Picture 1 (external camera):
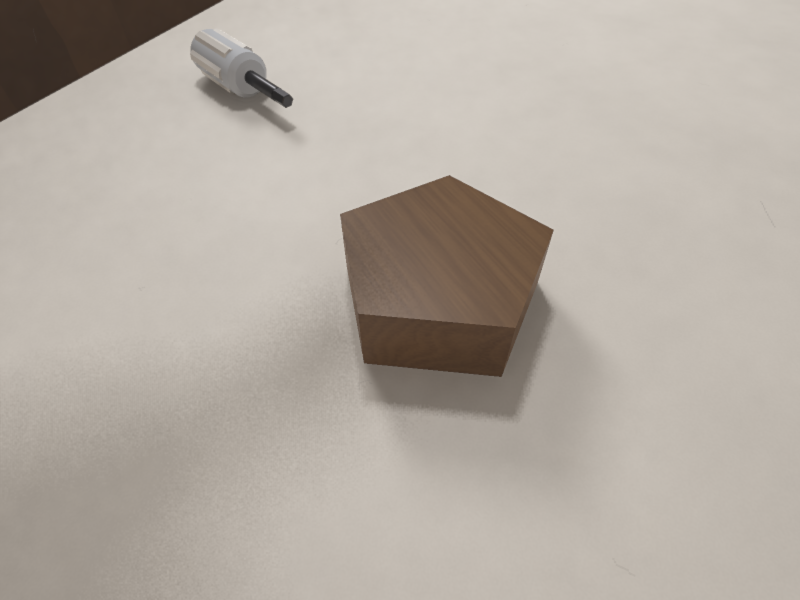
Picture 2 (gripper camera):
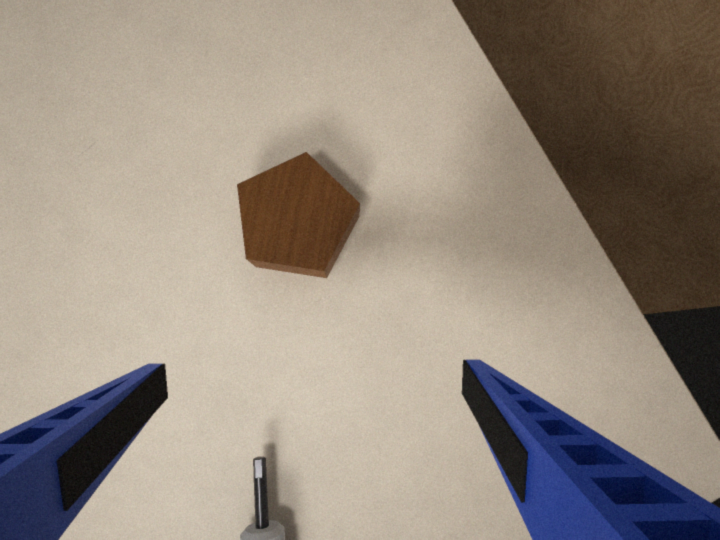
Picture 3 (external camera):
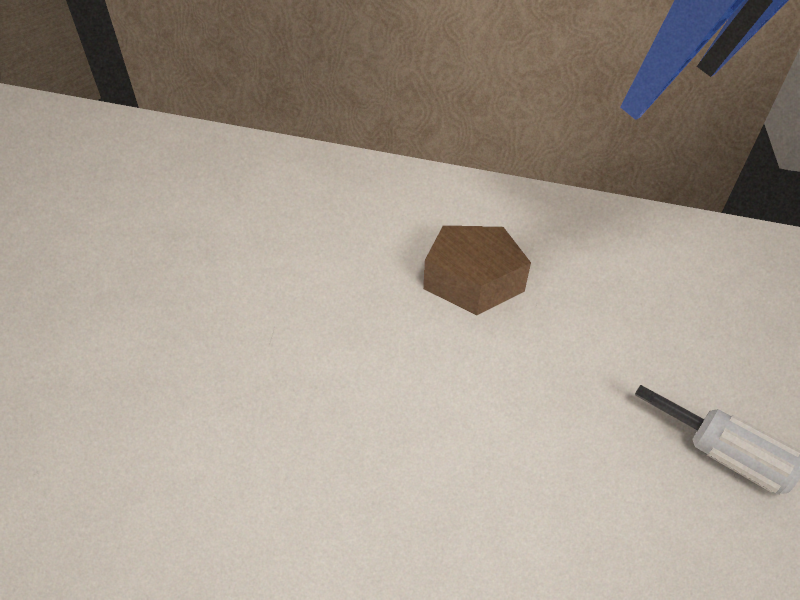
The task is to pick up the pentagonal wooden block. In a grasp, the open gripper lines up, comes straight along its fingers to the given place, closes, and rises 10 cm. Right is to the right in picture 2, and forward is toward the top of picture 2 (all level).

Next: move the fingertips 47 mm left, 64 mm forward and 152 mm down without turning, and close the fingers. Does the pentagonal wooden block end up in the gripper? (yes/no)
no

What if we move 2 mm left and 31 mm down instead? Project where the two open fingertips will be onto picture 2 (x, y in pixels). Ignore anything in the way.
[200, 373] and [433, 370]

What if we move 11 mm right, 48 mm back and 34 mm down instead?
[233, 527] and [474, 522]

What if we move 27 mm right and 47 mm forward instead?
[276, 210] and [550, 208]

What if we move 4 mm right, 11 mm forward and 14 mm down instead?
[202, 338] and [462, 335]
